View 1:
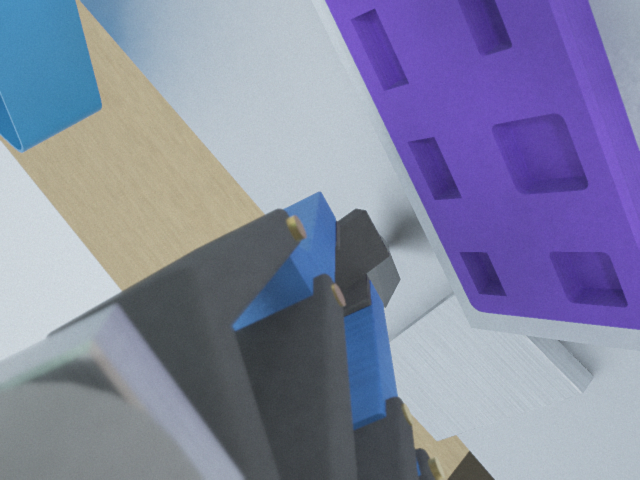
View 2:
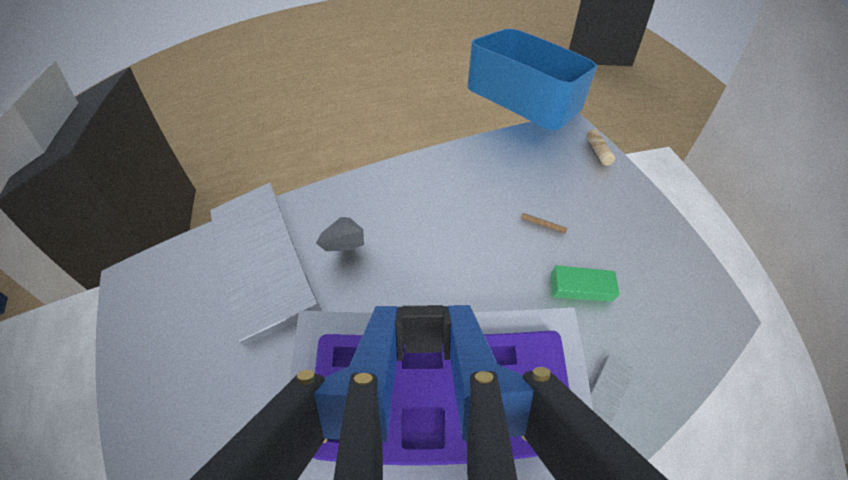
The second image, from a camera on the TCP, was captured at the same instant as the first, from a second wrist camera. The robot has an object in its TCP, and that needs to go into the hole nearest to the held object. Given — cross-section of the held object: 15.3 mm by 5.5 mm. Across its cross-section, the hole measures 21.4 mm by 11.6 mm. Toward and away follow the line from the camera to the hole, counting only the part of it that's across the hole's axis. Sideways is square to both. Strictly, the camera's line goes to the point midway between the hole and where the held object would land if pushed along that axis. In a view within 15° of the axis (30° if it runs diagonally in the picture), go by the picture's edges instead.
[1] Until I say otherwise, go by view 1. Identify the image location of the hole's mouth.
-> (434, 169)
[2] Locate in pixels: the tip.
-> (373, 231)
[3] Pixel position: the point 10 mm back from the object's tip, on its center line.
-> (346, 251)
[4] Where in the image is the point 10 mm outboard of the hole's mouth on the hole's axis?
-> (415, 186)
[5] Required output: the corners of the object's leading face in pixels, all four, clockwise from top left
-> (358, 208), (366, 210), (389, 253), (381, 251)
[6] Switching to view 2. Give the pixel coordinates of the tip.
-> (423, 347)
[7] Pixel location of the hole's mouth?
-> (422, 358)
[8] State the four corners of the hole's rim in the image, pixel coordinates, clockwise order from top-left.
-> (402, 348), (442, 347), (442, 368), (402, 368)
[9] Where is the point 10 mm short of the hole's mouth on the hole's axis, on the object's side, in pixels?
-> (422, 353)
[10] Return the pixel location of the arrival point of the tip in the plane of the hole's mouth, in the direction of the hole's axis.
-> (422, 366)
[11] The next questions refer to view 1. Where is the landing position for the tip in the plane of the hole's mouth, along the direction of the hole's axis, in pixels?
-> (445, 168)
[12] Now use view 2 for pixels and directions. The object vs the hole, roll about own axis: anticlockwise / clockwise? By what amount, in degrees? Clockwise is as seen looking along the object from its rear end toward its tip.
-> 0 deg
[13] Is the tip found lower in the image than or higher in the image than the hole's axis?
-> lower
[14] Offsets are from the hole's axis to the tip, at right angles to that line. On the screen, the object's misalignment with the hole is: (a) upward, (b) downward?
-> (b) downward
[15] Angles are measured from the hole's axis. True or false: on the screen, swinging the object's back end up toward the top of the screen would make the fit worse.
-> True
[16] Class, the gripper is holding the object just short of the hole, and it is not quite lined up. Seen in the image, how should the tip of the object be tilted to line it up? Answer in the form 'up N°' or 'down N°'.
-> up 13°
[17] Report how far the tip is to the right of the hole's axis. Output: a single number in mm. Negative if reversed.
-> 0.1
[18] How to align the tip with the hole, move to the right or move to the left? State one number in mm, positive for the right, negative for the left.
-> -0.1
